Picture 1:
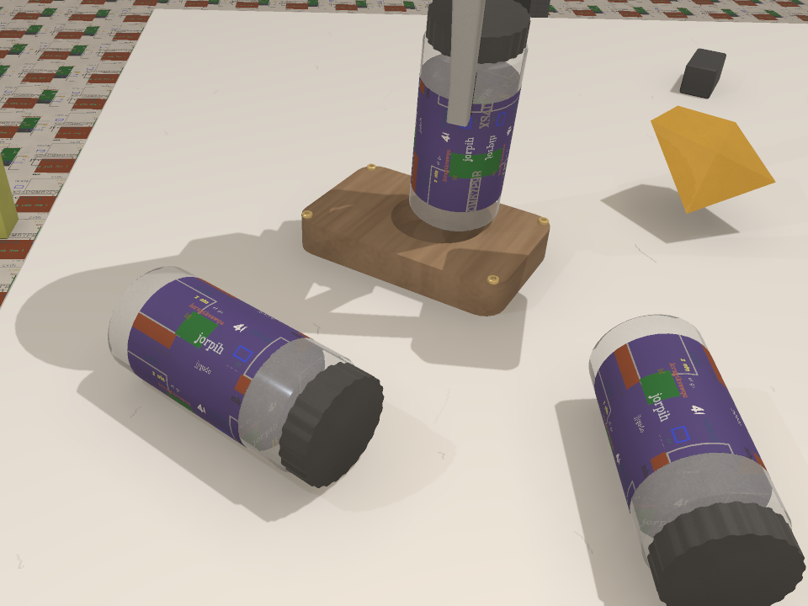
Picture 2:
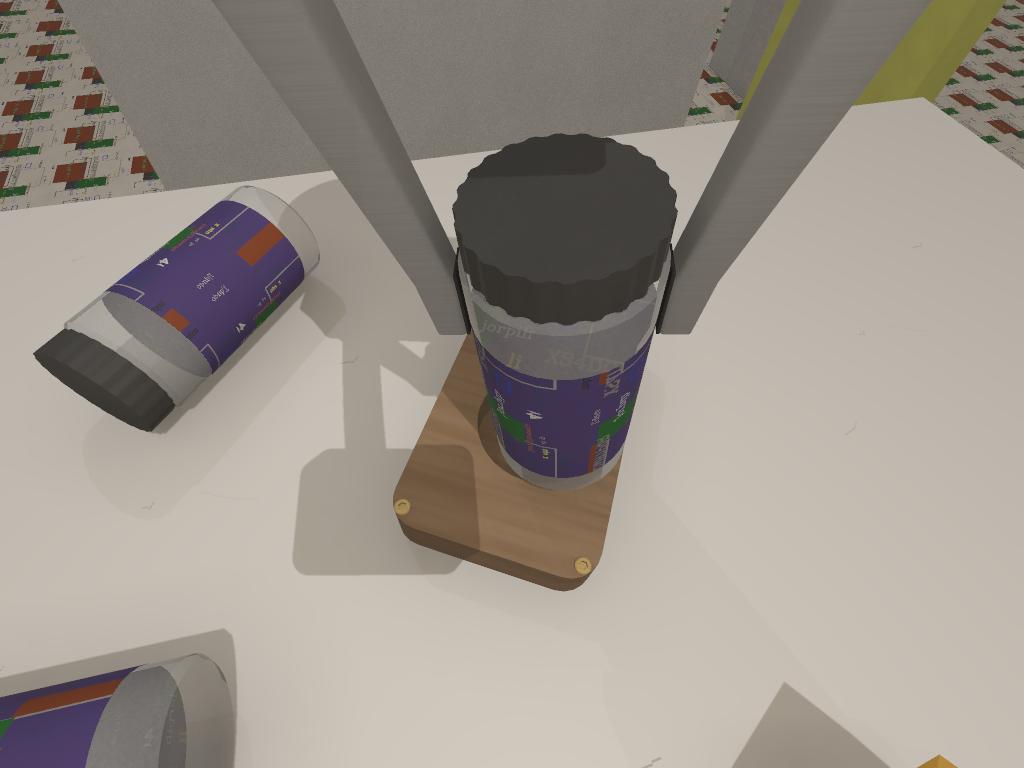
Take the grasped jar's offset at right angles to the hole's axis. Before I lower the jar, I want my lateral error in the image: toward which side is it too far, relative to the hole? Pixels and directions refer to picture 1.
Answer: The right.

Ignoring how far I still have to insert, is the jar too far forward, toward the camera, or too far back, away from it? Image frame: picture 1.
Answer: It's too far back.

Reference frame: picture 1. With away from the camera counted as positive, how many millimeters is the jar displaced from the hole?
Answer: 6 mm

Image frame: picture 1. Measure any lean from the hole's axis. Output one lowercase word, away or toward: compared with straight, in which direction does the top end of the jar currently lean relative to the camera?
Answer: toward

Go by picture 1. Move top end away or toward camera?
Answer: away

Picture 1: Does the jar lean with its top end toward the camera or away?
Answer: toward
